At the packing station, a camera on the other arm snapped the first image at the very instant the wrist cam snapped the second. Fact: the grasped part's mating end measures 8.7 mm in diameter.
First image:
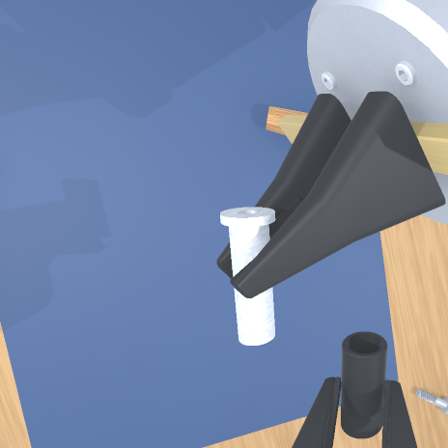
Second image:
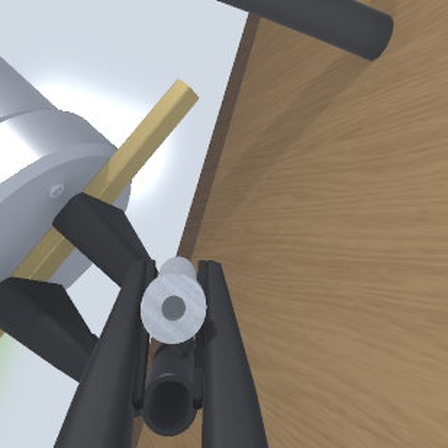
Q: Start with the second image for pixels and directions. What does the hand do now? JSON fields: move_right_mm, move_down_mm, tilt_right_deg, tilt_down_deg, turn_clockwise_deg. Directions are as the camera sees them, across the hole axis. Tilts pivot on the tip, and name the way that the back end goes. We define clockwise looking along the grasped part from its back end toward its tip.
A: {"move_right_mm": -1.8, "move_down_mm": 31.7, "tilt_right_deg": -2, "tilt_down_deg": 0, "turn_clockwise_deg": 0}
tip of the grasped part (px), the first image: (257, 336)
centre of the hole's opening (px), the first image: (364, 343)
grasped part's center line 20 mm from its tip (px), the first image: (251, 260)
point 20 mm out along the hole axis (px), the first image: (367, 283)
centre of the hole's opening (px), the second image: (169, 405)
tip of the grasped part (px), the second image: (177, 276)
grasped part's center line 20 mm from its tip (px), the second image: (175, 294)
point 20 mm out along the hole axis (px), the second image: (163, 444)
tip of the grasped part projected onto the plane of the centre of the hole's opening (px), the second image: (179, 267)
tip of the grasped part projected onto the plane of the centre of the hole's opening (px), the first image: (259, 378)
